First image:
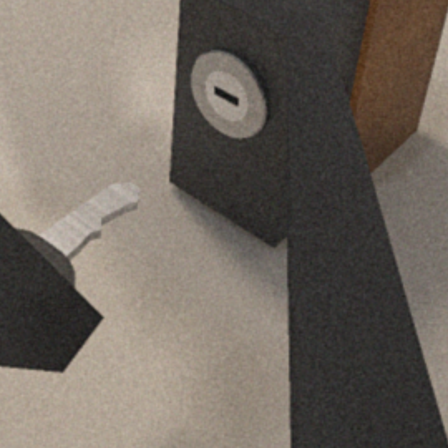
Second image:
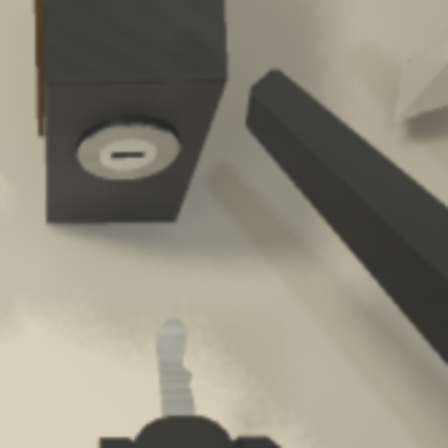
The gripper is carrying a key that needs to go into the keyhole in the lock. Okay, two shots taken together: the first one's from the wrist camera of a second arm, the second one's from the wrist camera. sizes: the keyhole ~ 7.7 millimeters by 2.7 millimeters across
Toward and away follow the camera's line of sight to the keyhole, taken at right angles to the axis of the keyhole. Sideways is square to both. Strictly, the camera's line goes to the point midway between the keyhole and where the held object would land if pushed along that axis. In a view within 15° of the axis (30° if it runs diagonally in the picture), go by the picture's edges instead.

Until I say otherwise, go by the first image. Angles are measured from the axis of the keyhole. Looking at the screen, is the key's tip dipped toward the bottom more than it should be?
No
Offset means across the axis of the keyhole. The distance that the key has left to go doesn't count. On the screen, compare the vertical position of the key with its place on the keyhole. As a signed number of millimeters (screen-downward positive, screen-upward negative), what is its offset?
+6.0 mm
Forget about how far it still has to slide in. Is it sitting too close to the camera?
Yes
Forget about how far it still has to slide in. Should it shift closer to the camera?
No
